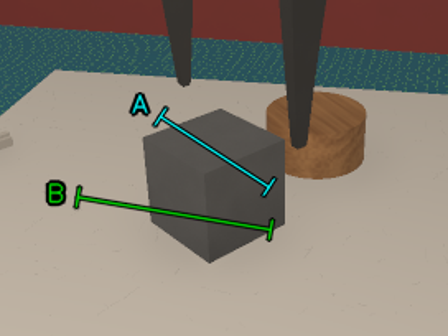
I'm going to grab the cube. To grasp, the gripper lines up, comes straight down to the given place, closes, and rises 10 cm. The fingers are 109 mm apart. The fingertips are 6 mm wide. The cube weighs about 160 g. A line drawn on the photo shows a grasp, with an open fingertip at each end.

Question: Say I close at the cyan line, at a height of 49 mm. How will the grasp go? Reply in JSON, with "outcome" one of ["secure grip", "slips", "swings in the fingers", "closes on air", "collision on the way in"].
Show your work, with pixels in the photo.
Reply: Open fingertips: (160, 116) and (268, 187)
Way in: clear.
The fingers overlap it by 8 mm from their tips.
Width at the pads: 56 mm
Once gripped, the pads press on it head-on.
Weight: about 160 g
Center of mass: (215, 182), 1 mm horizontally from the middle of where it's gripped
The pads can hold that.
Answer: {"outcome": "secure grip"}
